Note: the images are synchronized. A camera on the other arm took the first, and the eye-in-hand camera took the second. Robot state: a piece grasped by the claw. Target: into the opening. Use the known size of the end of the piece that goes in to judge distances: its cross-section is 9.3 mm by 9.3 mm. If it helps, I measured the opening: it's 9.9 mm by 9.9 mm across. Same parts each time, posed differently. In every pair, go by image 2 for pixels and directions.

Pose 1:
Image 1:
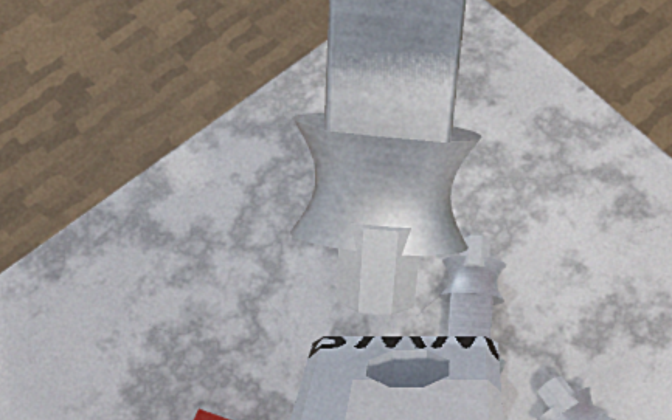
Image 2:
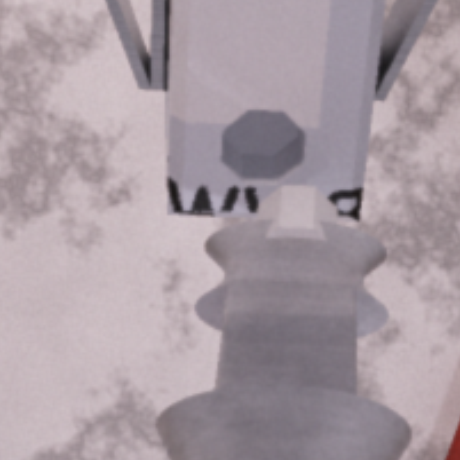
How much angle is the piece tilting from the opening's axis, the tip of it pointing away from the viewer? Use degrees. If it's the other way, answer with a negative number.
2.6
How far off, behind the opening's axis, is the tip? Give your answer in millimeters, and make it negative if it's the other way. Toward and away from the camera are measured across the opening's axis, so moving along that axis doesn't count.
6.4
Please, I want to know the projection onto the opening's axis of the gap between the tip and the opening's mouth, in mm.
6.5 mm

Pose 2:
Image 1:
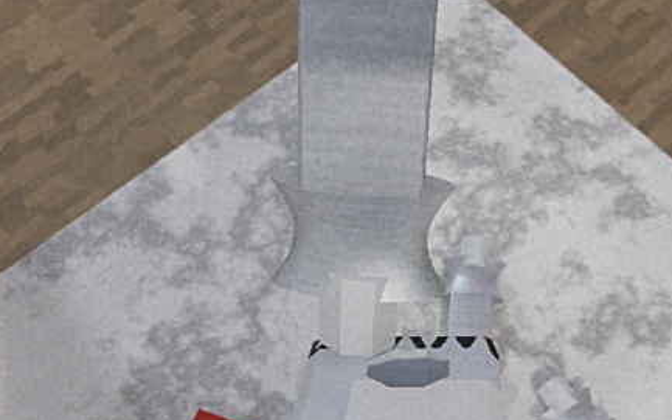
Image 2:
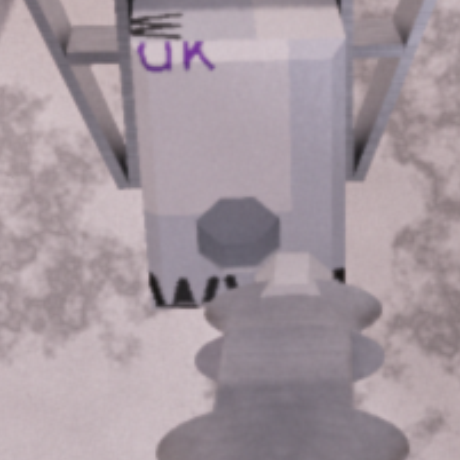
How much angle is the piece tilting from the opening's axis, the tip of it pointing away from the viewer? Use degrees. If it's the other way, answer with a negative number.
6.8
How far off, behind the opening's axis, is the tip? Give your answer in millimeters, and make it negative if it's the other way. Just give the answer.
7.3
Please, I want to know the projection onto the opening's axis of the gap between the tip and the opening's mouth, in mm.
0.8 mm

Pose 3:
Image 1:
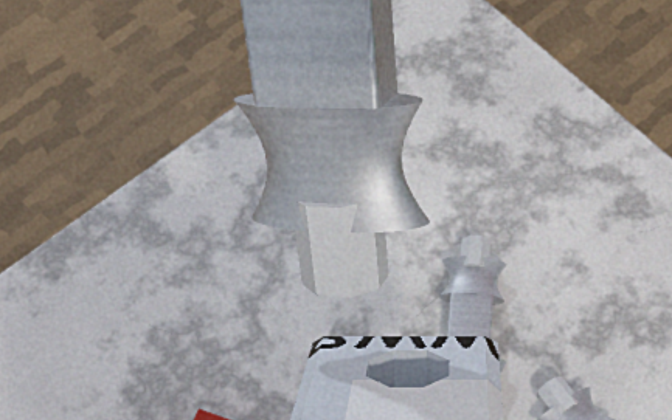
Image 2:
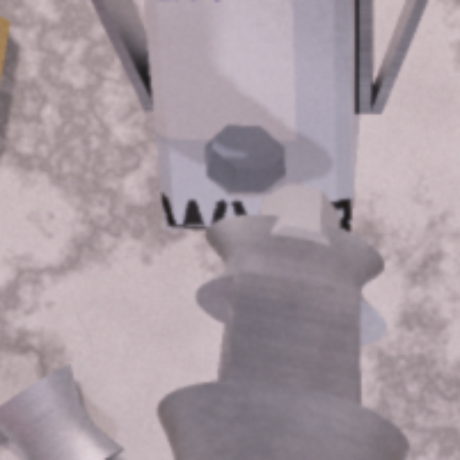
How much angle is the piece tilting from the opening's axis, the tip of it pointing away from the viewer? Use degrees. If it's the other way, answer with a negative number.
1.0
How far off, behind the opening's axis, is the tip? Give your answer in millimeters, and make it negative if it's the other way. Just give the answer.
0.8
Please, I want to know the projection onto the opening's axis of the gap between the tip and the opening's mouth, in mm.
10.1 mm

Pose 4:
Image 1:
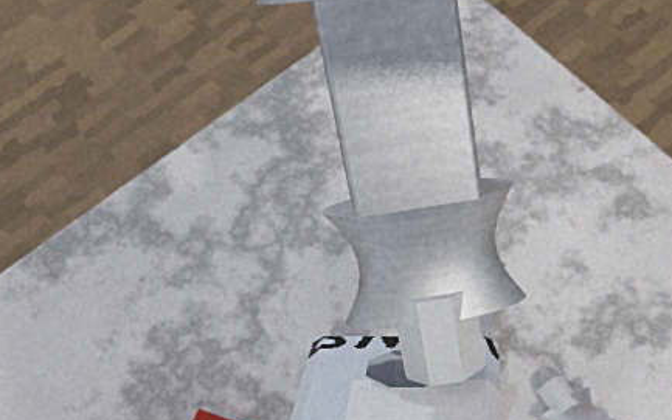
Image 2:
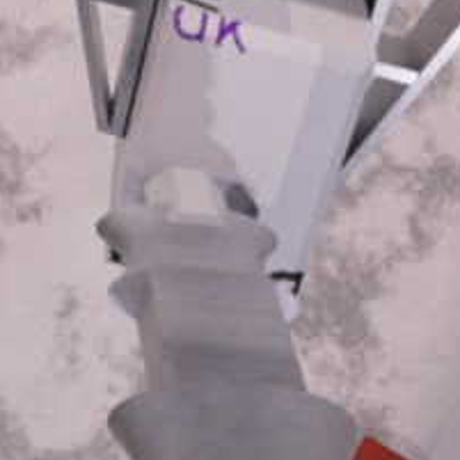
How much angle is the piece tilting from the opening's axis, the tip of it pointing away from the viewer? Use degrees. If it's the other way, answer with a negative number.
-1.4
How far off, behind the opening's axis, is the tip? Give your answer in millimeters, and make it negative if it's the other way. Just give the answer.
-2.2
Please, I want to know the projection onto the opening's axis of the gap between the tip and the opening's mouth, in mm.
0.8 mm
